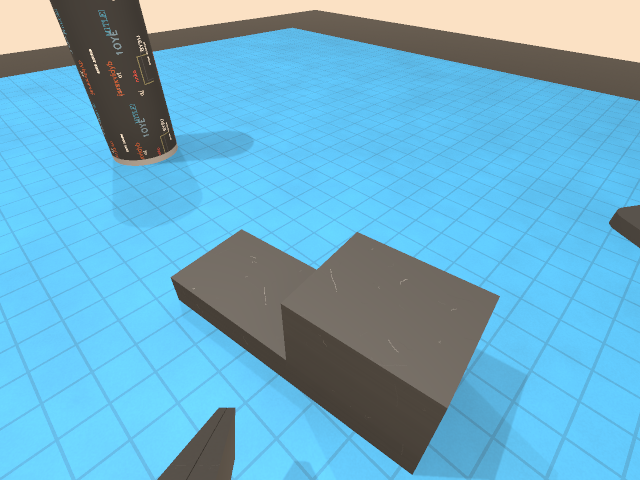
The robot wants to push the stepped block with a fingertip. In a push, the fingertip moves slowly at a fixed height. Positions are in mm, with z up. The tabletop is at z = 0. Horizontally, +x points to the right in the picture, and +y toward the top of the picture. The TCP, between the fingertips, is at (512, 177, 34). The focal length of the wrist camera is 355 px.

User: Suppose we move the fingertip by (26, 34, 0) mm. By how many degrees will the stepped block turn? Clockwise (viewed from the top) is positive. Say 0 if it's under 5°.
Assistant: 0

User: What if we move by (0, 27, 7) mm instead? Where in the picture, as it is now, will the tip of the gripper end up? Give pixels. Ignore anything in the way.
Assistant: (241, 337)

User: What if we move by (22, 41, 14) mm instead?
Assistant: (306, 292)
